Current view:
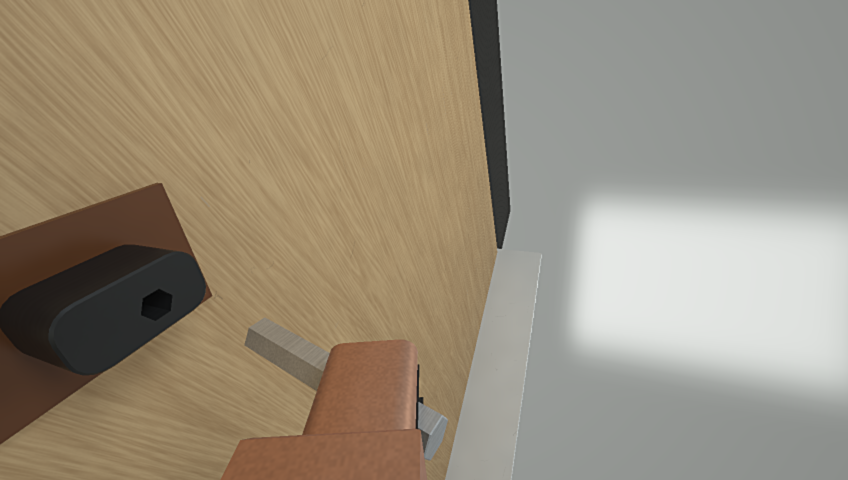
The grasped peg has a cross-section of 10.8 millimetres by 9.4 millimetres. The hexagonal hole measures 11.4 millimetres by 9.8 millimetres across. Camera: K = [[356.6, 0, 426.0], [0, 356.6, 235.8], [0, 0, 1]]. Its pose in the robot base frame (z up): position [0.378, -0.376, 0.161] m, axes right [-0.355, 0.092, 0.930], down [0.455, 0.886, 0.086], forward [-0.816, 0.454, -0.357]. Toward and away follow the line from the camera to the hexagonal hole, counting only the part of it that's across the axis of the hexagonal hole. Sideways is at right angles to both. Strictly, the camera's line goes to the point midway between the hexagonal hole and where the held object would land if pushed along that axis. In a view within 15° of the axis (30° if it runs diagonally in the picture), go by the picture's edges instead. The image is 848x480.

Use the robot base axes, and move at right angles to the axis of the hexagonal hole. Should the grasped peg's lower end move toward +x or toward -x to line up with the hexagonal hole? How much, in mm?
+x, 0.4 mm

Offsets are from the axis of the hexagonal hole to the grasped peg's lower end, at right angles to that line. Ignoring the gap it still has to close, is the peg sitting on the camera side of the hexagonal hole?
No

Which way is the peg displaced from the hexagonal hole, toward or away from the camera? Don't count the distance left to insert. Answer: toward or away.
away

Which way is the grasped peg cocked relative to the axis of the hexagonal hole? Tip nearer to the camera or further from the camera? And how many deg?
Further, 3.4°

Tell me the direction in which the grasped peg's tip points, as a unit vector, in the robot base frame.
[-0.19, -0.08, -0.98]

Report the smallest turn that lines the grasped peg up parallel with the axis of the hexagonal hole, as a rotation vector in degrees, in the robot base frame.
[5, -11, 0]

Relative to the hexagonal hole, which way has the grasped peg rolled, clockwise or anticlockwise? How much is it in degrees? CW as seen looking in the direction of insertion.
Clockwise, 1.8°

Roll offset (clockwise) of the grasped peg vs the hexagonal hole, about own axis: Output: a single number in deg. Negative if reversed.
1.8

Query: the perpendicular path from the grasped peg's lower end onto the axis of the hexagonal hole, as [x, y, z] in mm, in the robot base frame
[0.4, -2.8, 0.0]
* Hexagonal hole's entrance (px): [157, 304]
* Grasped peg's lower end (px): [259, 333]
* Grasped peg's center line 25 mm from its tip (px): [317, 367]

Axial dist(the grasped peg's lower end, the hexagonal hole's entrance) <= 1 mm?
No
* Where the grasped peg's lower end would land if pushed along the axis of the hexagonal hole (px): [161, 310]
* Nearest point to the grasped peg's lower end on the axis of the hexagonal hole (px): [255, 327]
